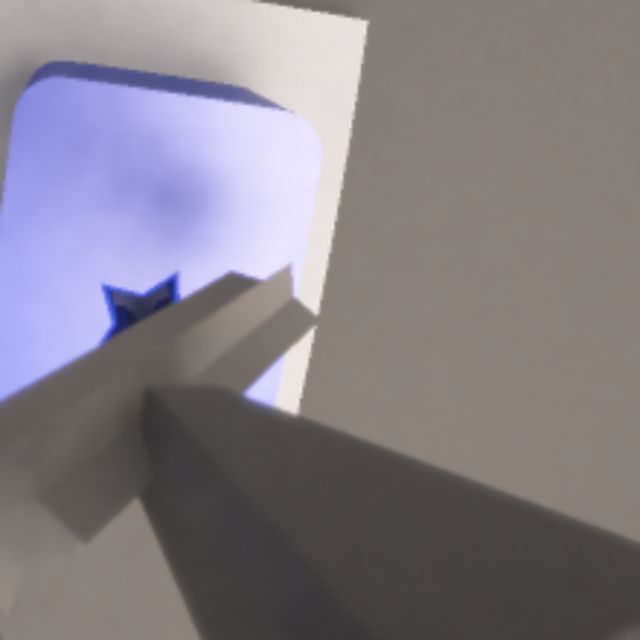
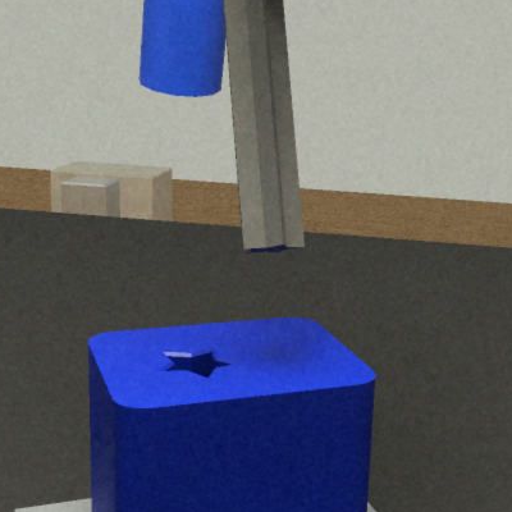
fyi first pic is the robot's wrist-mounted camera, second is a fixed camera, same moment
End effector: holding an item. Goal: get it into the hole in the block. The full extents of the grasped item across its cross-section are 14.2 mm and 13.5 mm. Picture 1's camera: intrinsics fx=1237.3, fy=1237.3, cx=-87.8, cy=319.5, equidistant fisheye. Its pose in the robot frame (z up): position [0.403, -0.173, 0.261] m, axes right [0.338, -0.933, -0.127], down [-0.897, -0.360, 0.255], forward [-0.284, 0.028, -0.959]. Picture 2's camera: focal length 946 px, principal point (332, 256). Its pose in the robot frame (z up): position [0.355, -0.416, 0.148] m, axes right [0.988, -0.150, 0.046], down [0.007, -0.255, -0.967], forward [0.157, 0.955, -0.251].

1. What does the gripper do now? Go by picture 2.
Tilt the item's tail end 6° right and 21° closer to the camera, pivoting on its tip. Twist it 3° clockwise, as seen from its tail end. Move the item 16.3 mm left and 8.9 mm farther from the camera. Then slide it straight in.
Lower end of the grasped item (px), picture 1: (268, 309)
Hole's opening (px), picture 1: (147, 328)
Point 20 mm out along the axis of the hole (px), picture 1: (155, 364)
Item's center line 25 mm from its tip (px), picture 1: (222, 344)
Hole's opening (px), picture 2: (197, 361)
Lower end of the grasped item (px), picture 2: (271, 249)
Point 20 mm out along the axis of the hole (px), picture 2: (197, 280)
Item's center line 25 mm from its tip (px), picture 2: (261, 138)
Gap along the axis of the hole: 30.1 mm
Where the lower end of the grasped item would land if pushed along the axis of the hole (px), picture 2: (267, 376)
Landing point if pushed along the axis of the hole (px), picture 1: (240, 262)
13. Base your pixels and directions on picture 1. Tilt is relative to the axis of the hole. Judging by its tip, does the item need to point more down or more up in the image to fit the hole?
up
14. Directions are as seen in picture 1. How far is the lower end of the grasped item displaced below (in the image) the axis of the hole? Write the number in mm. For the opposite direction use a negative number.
-11.5
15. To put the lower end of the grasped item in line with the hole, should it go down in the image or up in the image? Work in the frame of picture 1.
Down
